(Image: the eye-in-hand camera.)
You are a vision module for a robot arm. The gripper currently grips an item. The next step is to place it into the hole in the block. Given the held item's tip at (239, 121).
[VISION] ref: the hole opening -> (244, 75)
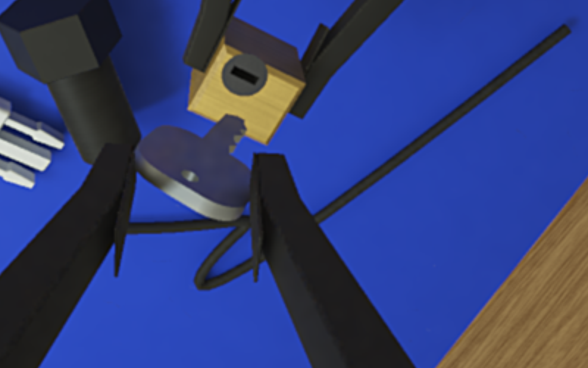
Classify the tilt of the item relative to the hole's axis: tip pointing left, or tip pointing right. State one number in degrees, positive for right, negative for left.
+14

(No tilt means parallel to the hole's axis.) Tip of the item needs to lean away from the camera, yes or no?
No

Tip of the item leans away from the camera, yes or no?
Yes
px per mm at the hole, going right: 3.4

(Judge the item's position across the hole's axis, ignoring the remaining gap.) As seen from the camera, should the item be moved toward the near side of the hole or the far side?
near
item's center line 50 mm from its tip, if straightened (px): (243, 233)
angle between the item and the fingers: 19°

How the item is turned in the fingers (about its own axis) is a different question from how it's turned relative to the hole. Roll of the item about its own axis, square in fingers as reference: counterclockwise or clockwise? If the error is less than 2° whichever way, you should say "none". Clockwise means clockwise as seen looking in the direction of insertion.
clockwise
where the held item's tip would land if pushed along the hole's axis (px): (237, 86)
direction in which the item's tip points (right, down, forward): [0.17, -0.22, 0.96]
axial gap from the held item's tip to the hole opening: 22 mm
